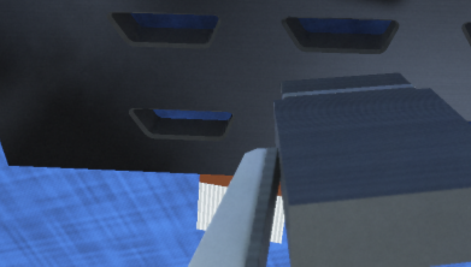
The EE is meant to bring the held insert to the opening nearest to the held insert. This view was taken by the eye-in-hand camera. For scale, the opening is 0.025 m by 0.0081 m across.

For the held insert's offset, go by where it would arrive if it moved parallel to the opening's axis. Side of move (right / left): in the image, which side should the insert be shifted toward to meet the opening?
Left
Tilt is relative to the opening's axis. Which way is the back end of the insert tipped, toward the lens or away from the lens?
Toward the lens
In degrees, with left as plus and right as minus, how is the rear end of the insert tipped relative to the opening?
-9°
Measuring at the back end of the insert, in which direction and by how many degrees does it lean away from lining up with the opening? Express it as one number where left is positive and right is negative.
-9°
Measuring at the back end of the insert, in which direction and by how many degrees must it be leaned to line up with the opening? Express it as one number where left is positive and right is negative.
+9°
